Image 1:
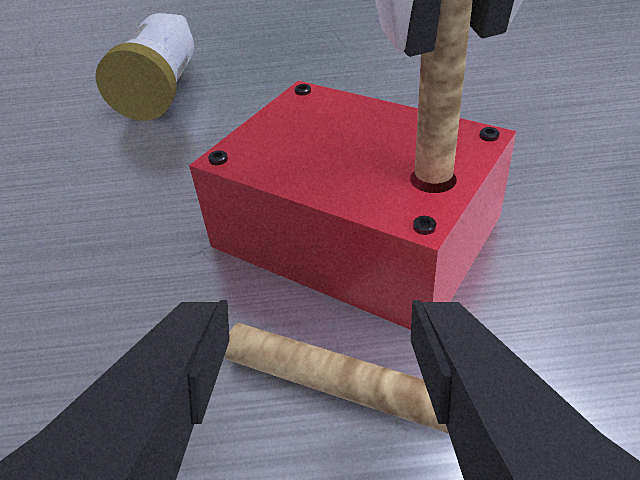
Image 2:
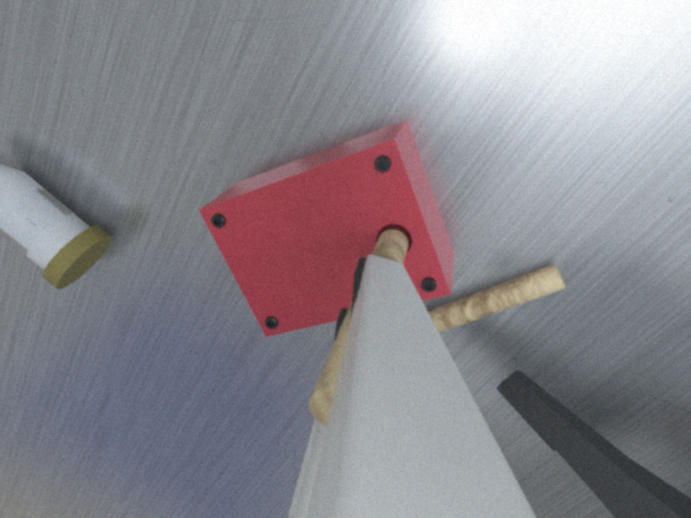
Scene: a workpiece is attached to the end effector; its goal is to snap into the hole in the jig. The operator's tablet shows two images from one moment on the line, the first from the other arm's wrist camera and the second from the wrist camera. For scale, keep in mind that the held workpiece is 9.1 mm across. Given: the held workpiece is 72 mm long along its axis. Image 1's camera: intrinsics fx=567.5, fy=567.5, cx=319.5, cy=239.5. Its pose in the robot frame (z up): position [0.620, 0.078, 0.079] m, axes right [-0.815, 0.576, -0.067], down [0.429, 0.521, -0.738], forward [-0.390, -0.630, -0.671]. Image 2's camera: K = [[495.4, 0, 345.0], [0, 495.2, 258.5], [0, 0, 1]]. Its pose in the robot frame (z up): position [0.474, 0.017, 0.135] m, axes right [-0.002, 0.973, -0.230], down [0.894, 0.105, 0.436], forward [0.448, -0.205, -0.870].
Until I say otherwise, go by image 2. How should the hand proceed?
It's lined up and straight, so push it straight in.
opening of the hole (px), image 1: (433, 179)
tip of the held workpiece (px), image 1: (433, 172)
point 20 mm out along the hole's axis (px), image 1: (439, 104)
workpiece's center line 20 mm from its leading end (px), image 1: (440, 95)
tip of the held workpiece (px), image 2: (393, 243)
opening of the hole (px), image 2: (394, 240)
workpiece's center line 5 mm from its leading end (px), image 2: (390, 250)
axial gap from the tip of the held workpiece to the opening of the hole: 2.1 mm
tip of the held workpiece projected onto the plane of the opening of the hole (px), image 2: (394, 240)
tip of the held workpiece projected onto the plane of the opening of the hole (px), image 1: (433, 179)
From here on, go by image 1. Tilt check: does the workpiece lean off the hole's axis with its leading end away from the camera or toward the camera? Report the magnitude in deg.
0 degrees
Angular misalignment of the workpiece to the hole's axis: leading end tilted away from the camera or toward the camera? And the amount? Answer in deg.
0 degrees
